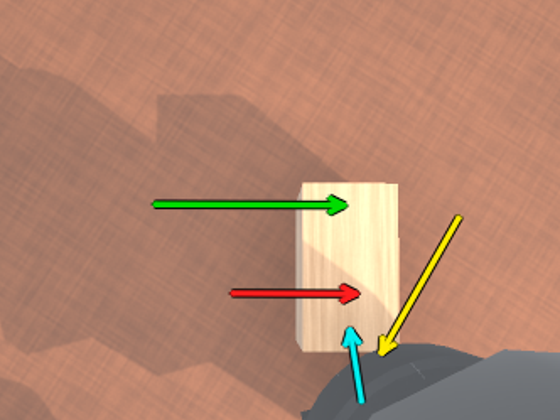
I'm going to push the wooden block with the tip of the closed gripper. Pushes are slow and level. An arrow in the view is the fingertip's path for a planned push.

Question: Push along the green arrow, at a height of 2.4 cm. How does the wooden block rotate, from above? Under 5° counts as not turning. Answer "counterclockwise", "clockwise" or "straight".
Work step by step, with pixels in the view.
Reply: The push goes from [155, 204] to [343, 205].
In the view, it goes mostly right.
The center of mass is at [342, 268].
The push's line passes above the center of mass.
Pushing right, above the center of mass, turns it clockwise.
Answer: clockwise
